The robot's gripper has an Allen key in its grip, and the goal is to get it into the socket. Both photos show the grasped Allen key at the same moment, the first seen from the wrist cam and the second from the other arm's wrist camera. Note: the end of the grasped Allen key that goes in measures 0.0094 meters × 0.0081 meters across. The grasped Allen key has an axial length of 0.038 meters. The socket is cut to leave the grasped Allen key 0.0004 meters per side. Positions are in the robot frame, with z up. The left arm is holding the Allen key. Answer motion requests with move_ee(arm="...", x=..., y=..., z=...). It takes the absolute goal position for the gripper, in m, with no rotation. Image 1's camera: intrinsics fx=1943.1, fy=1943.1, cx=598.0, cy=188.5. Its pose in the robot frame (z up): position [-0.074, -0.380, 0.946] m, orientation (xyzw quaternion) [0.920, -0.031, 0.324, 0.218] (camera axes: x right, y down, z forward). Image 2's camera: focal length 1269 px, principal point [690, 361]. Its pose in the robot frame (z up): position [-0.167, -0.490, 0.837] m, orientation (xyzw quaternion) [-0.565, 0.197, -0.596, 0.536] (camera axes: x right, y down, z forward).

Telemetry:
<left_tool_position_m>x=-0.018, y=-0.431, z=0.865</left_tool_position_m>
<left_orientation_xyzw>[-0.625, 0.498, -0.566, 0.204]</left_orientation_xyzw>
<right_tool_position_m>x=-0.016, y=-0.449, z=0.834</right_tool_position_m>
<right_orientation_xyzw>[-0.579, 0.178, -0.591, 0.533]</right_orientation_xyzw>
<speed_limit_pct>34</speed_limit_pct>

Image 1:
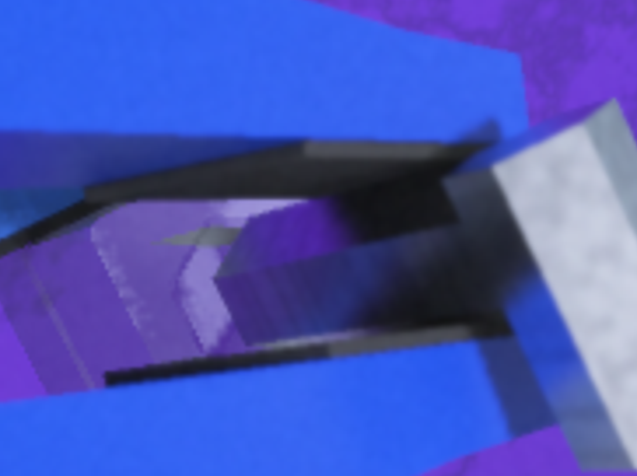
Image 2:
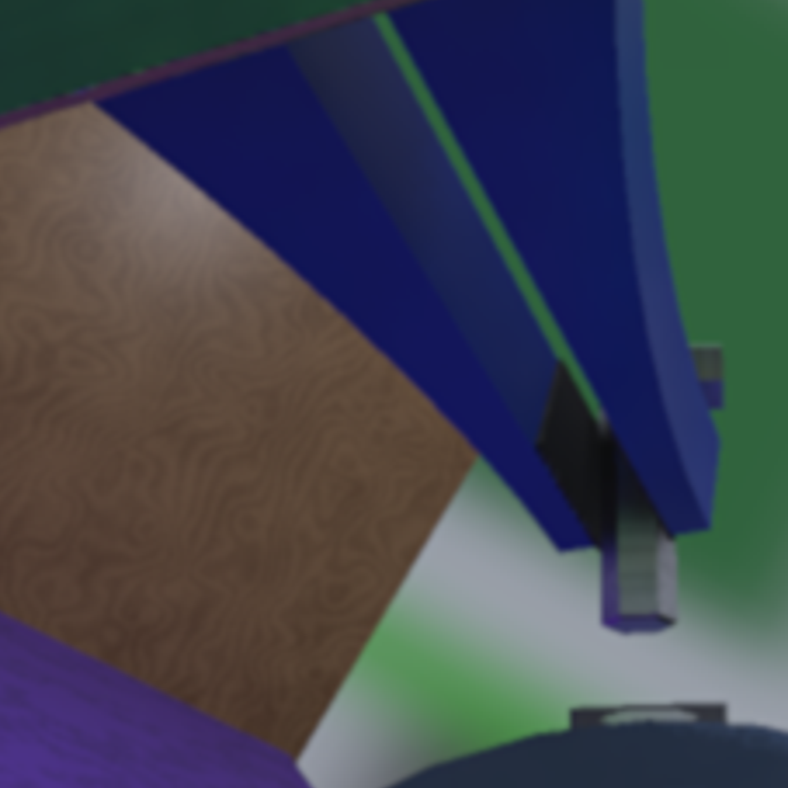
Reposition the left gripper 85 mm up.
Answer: move_ee(arm="left", x=-0.018, y=-0.431, z=0.950)
